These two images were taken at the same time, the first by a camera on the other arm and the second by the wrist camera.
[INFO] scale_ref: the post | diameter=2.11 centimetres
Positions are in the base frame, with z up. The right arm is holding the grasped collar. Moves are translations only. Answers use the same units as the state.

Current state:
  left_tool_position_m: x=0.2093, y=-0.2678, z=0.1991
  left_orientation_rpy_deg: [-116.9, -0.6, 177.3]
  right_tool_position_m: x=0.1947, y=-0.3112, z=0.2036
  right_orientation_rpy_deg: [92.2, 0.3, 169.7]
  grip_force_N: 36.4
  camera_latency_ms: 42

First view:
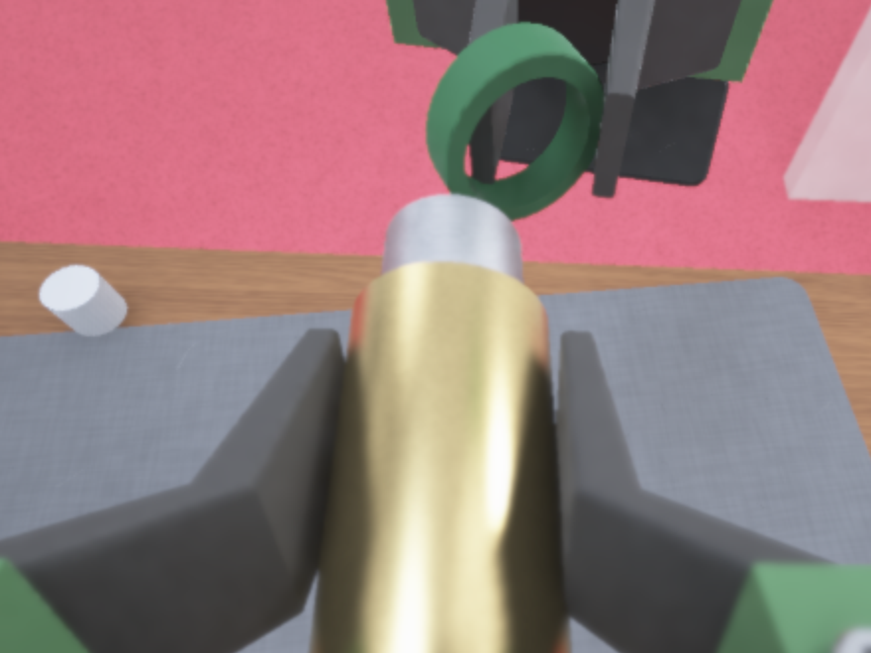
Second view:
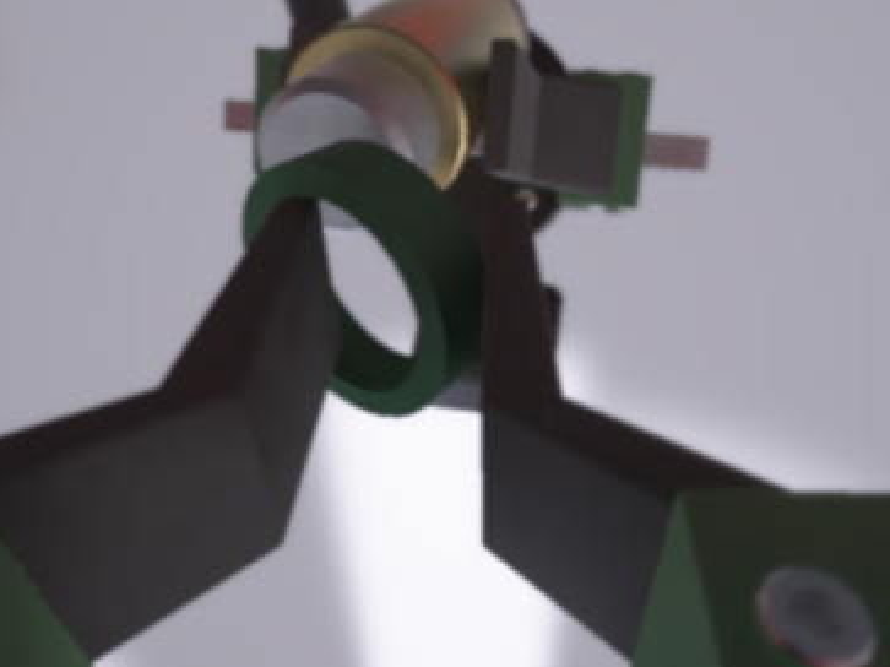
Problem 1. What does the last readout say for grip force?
36.4 N
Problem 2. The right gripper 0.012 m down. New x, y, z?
x=0.1947, y=-0.3112, z=0.1916
